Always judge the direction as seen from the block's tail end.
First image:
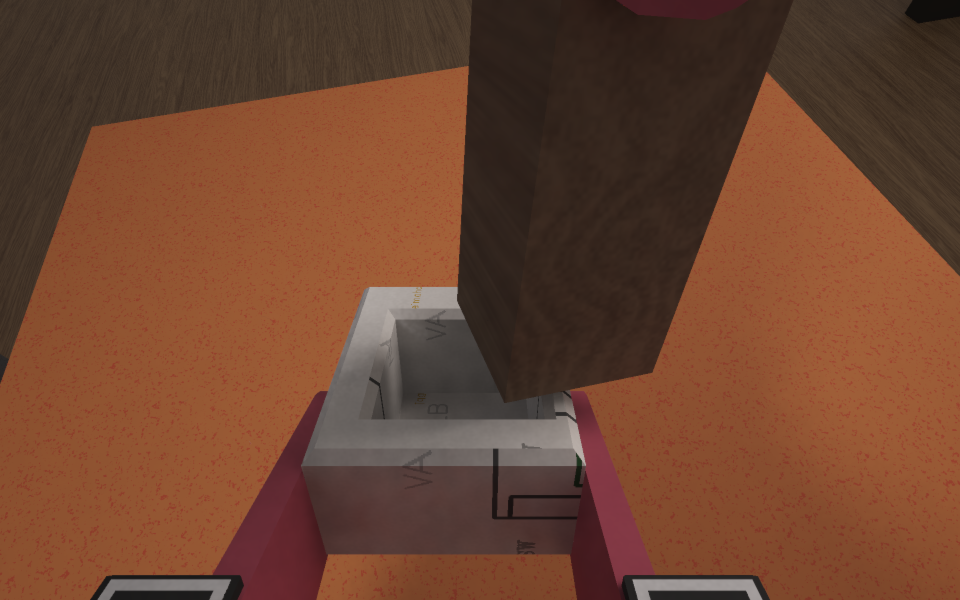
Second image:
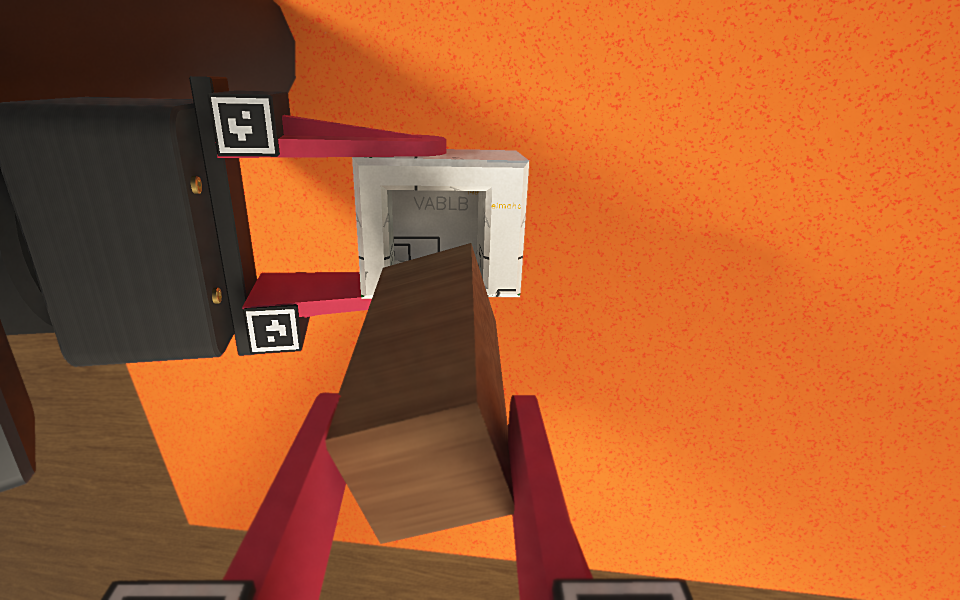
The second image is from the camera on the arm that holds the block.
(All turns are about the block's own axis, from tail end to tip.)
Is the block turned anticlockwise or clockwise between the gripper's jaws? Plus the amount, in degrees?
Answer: anticlockwise, 18°
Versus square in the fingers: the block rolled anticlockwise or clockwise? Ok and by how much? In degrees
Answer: anticlockwise, 18°
